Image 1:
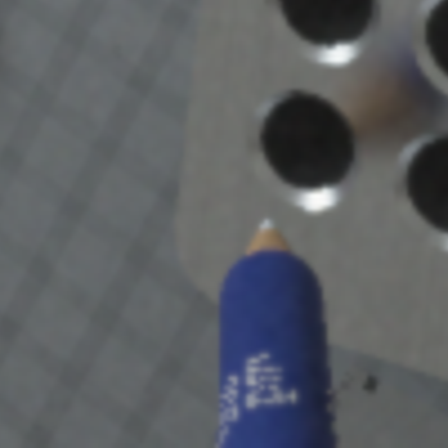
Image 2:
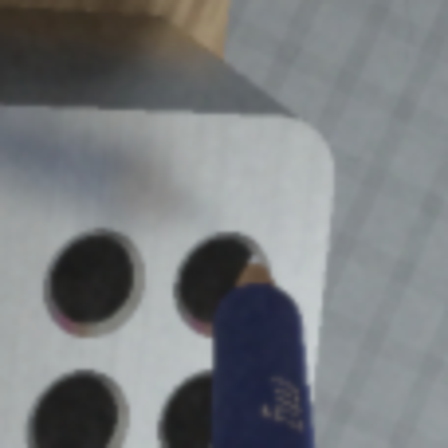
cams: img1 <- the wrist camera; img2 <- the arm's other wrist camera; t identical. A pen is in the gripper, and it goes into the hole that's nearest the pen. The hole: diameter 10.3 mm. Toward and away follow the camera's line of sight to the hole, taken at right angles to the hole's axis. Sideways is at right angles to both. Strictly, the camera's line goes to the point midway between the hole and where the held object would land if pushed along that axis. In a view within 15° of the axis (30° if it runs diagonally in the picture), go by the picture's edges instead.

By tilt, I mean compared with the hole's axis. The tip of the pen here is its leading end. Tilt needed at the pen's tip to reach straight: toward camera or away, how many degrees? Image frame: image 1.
Toward, 13°
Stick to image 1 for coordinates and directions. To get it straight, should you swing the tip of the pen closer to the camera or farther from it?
closer
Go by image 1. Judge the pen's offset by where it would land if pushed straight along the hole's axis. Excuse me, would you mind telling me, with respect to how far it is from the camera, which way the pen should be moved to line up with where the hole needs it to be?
Nearer the camera
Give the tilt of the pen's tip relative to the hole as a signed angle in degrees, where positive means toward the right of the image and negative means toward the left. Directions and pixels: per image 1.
-14°
